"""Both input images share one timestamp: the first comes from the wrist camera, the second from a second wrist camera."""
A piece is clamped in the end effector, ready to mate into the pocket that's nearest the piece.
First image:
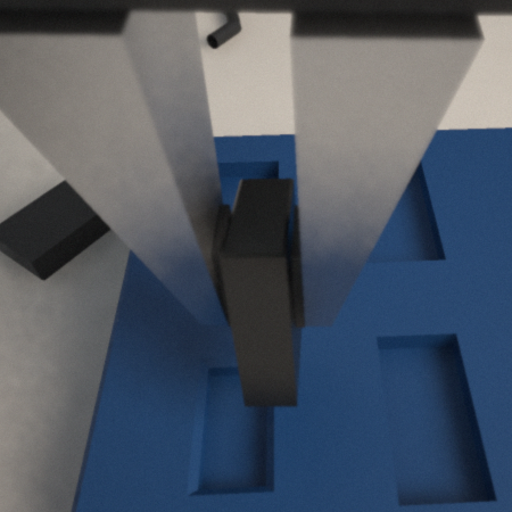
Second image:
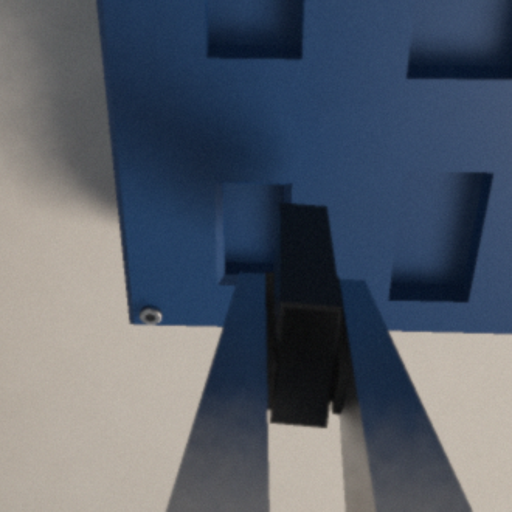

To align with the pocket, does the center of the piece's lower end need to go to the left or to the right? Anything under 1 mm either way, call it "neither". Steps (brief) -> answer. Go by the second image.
Leading end at [298, 254], pocket at [252, 236]
Gap along the axis ≈ 11.0 mm
Pushed straight in, it lands at [296, 215]
Its miss has a component of 43.4 px to the right
Scale that way ≈ 4.9 px/mm
Offset = 43.4 / 4.9 = 8.9 mm
Answer: Left

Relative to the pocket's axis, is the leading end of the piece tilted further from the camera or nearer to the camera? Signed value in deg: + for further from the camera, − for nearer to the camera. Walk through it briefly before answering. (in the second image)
Leading end at [298, 254]
30 mm back along its center line: [304, 361]
If it were straight, that would be at [305, 393]
The difference has a component of 28.7 px nearer to the camera
At about 4.39 px/mm, that's 28.7 / 4.39 = 6.5 mm
Its rear end leans asin(6.5 / 30) = 13° that way, so its leading end points further from the camera
Answer: 13

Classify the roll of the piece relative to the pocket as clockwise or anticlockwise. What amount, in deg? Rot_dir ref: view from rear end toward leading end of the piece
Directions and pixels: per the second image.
Clockwise, 4°

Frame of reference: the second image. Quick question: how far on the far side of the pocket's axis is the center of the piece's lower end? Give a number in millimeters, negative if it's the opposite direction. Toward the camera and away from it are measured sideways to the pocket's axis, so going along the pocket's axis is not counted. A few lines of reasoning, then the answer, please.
The second image: leading end at [298, 254], pocket at [252, 236]
The first image: leading end at [276, 361], pocket at [234, 419]
Let g be the gap along the axis, d the offset away from the second image's camera, and s the offset to the right in the second image
s ≈ 8.9 mm
In the second image it looks 3.0 mm out along the axis: 0.68 g + 0.74 d - 0.03 s = 3.0
In the first image it looks 7.7 mm out along the axis: 0.44 g - 0.87 d - 0.24 s = 7.7
Solving: g = 11.0 mm, d = -5.7 mm
Answer: -5.7
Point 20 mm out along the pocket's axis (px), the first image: [219, 366]
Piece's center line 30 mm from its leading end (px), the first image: [261, 222]
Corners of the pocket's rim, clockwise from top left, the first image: [207, 364], [267, 361], [265, 483], [196, 486]
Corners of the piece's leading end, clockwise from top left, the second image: [281, 203], [324, 207], [313, 302], [273, 299]
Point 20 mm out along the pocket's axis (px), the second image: [251, 312]
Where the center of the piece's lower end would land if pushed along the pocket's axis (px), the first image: [279, 389]

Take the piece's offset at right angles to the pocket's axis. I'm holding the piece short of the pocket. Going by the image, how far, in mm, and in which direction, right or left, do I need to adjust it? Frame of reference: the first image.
9.7 mm, left
